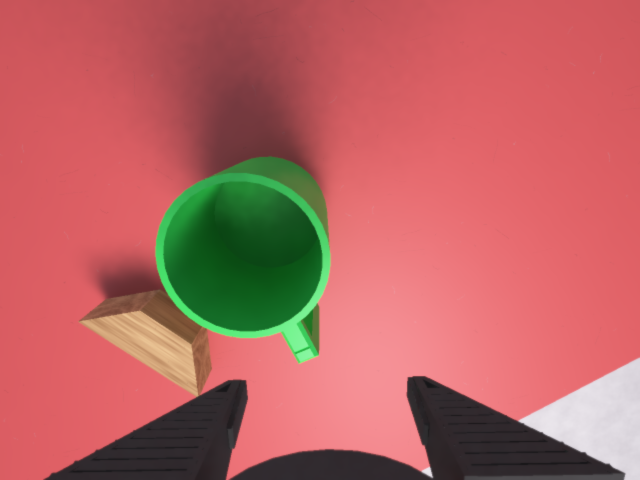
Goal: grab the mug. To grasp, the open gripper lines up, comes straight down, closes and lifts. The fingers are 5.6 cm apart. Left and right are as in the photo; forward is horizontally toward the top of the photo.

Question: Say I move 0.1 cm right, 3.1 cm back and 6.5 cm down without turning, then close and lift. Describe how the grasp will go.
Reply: It slips out as the fingers close.
